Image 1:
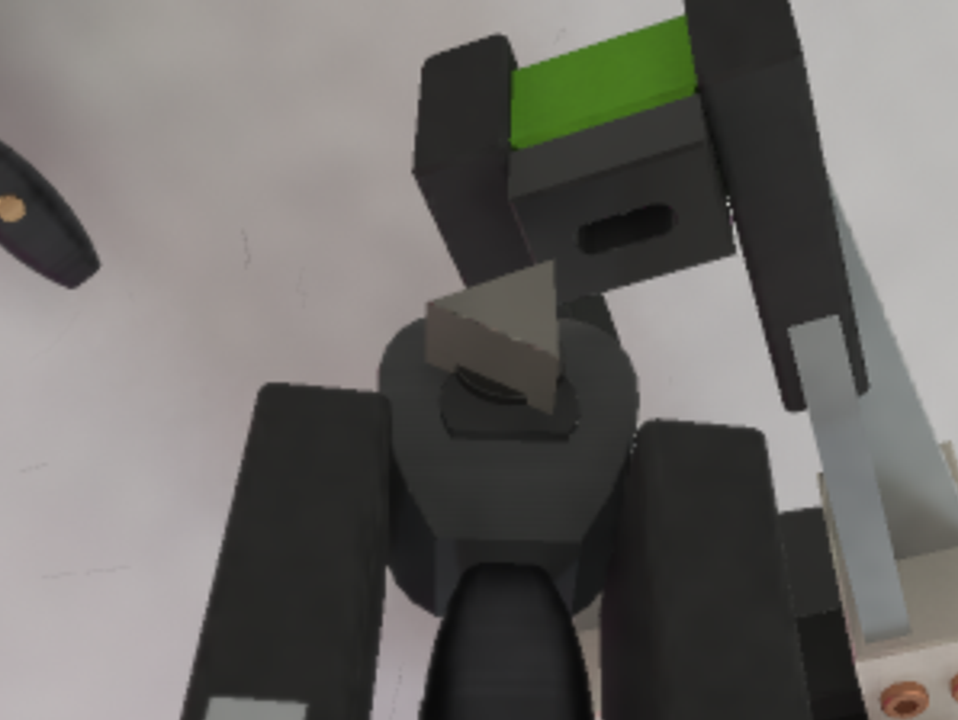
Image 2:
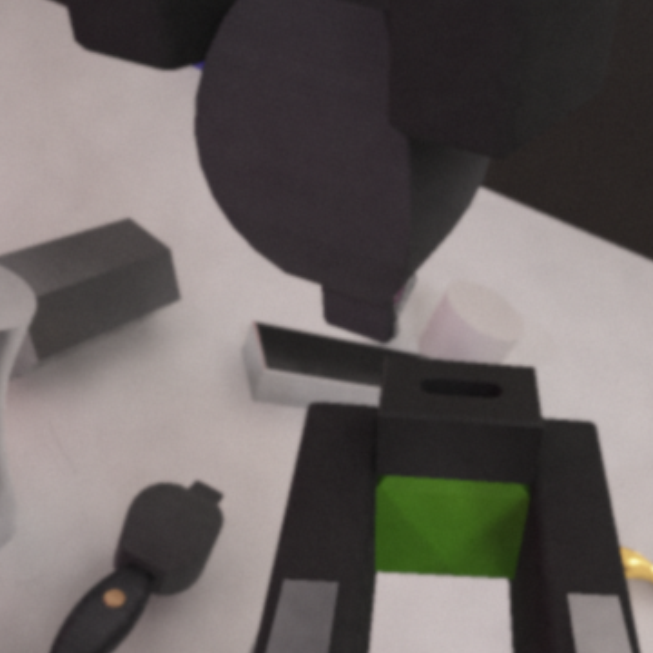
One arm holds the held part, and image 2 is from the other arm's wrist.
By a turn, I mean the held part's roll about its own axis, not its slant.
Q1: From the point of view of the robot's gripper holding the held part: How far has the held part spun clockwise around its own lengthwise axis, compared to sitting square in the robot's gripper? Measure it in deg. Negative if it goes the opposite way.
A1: -2
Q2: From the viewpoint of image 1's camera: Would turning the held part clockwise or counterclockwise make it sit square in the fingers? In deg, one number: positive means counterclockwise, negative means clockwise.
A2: -2
